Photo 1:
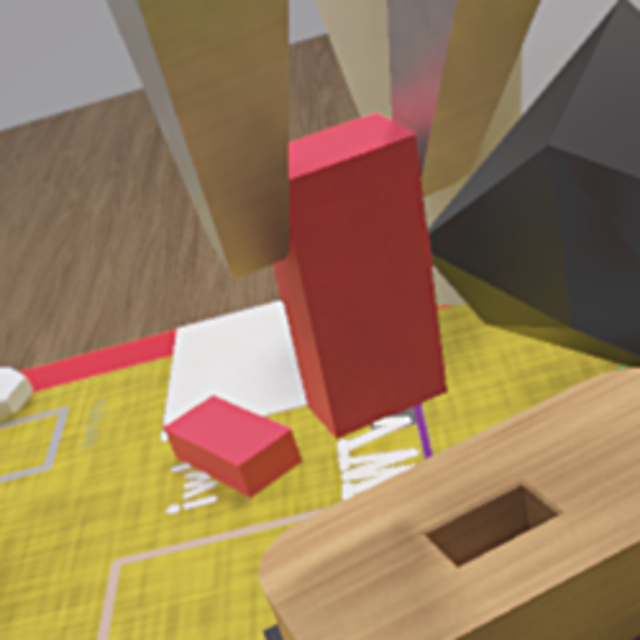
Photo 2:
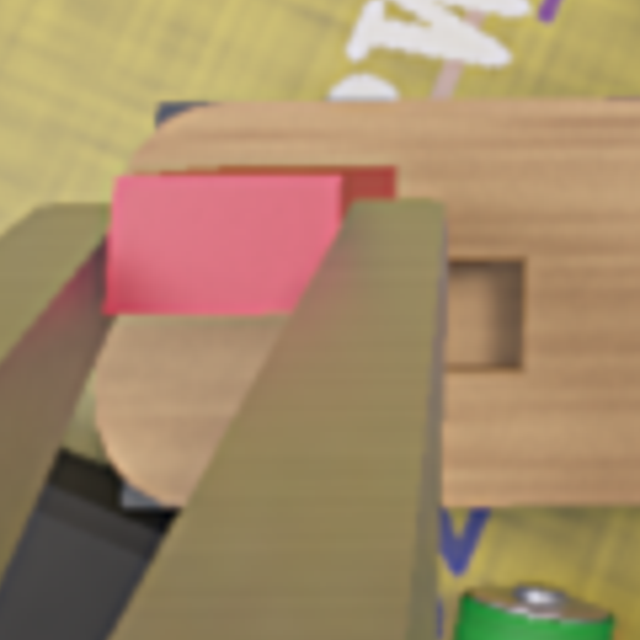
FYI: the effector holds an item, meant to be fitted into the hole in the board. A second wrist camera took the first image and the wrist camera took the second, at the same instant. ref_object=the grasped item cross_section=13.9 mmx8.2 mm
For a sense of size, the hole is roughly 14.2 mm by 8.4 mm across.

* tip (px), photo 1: (376, 399)
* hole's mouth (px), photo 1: (490, 522)
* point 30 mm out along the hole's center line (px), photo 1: (443, 294)
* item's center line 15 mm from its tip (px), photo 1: (354, 276)
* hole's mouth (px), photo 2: (435, 316)
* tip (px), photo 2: (301, 222)
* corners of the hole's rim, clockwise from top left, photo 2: (351, 263), (523, 261), (519, 370), (345, 372)
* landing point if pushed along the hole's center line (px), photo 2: (349, 226)
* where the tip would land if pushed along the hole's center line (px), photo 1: (409, 521)

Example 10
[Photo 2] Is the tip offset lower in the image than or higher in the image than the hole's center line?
higher

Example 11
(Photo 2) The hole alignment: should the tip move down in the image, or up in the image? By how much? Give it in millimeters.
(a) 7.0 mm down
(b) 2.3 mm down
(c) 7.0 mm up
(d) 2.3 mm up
a

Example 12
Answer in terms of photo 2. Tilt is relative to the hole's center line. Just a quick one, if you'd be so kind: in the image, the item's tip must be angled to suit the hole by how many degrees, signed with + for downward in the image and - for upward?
+4°

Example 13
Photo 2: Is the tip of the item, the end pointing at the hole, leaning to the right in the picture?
No

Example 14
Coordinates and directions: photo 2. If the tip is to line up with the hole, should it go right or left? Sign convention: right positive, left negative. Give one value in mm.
7.5

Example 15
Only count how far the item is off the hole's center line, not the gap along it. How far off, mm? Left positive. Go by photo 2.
7.5 mm

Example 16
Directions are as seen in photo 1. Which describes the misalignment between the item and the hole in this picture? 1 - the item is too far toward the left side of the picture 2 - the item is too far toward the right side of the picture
1

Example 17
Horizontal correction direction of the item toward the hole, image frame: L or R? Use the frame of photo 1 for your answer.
R

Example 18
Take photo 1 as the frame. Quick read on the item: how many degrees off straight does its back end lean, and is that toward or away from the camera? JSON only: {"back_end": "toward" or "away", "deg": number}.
{"back_end": "toward", "deg": 2}

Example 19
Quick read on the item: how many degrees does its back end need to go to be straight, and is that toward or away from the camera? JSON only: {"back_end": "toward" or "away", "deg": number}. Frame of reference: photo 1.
{"back_end": "away", "deg": 2}

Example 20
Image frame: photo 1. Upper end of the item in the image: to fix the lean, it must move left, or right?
left

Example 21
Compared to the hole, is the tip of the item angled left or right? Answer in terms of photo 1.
Left.
